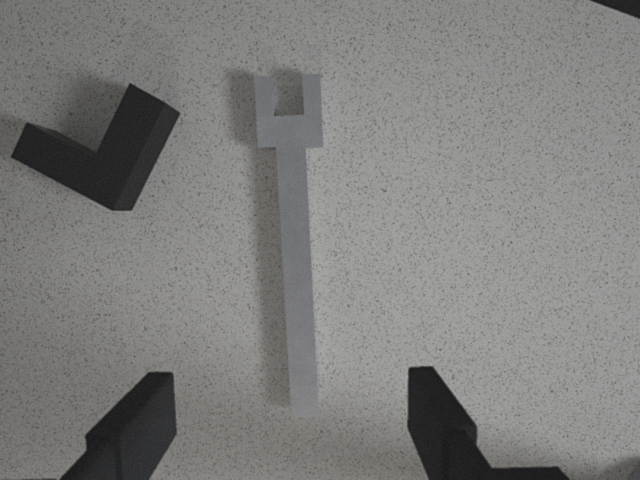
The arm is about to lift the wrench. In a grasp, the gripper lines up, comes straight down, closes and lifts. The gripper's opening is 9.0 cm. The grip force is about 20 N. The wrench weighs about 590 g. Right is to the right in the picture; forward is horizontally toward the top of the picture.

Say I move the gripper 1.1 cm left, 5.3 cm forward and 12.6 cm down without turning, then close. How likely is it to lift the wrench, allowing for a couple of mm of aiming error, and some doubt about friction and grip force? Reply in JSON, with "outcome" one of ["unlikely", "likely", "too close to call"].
{"outcome": "likely"}

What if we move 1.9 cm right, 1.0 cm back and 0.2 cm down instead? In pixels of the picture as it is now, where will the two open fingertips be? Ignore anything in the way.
(226, 423) and (450, 418)

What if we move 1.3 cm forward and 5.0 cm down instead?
(213, 326) and (382, 323)

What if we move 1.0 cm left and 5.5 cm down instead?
(198, 345) and (361, 342)

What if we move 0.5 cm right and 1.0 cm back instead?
(190, 428) and (419, 423)

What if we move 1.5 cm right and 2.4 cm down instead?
(230, 373) and (426, 369)

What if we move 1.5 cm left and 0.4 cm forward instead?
(135, 395) and (368, 390)

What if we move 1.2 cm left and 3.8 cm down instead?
(182, 359) and (362, 356)
